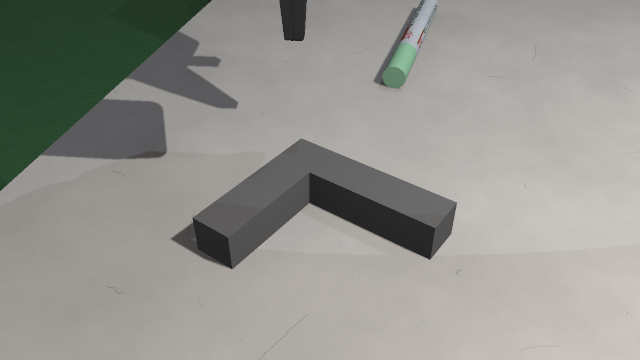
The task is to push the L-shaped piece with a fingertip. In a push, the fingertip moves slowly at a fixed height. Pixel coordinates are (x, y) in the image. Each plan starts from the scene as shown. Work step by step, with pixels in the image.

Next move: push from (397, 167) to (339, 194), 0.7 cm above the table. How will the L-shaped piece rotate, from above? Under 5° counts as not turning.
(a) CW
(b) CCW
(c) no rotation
Center of mass: (320, 200)
Looking along the push, its line passes 0.1 cm right of the center of mass.
That leaves almost no lever to turn it.
Answer: c

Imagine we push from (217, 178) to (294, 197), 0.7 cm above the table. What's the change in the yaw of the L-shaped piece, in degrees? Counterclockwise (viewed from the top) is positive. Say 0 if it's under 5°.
Center of mass: (320, 200)
The line of the push goes through the center of mass.
That leaves almost no lever to turn it.
Answer: 0

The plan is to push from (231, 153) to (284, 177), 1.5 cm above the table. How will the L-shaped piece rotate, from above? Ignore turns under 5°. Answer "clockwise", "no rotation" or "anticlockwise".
Center of mass: (320, 200)
Looking along the push, its line passes 0.1 cm right of the center of mass.
That leaves almost no lever to turn it.
Answer: no rotation
